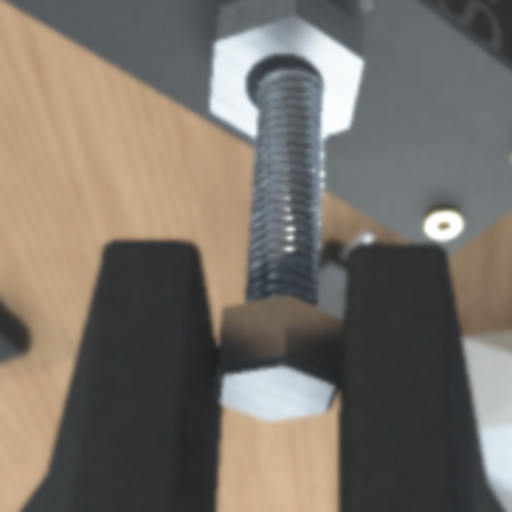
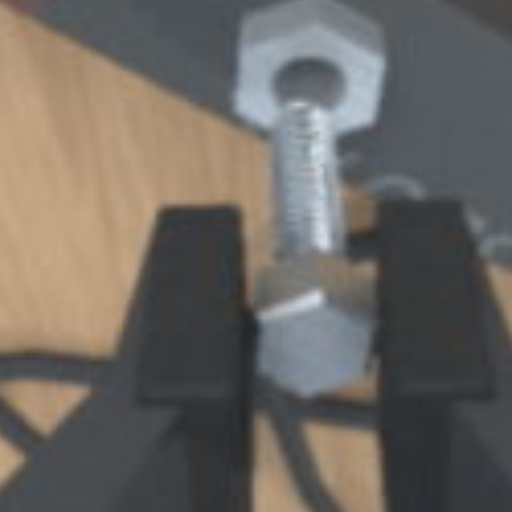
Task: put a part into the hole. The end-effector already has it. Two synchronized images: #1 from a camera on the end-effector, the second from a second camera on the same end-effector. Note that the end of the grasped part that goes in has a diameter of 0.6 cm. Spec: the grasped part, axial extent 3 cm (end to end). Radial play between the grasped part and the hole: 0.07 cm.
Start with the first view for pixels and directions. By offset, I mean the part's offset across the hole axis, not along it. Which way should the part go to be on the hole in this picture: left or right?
left
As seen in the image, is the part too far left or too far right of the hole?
Too far right
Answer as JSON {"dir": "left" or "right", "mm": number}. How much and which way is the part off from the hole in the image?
{"dir": "right", "mm": 0.7}
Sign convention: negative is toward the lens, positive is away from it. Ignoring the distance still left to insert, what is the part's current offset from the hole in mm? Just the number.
-2.2
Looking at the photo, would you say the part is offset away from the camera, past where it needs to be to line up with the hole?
No
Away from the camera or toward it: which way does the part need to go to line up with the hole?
away
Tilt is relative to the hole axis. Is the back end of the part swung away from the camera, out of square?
Yes
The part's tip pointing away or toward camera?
toward
